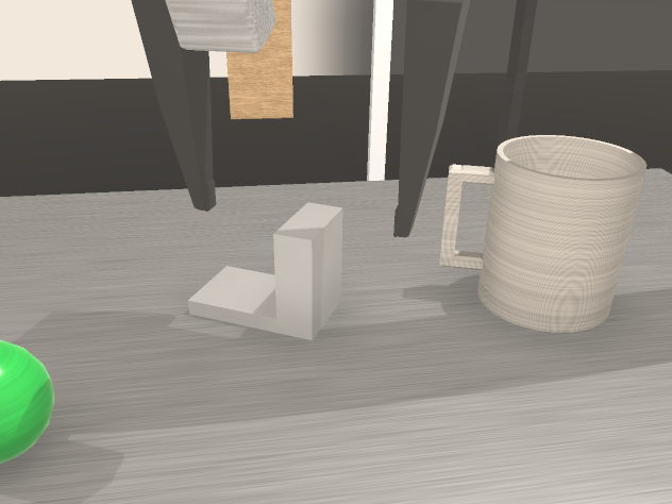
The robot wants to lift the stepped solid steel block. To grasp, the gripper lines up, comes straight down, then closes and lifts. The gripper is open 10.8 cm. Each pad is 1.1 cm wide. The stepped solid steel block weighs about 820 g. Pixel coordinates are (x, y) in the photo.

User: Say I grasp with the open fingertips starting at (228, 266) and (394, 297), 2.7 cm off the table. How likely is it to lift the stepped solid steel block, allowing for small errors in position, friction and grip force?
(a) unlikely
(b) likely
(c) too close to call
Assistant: b
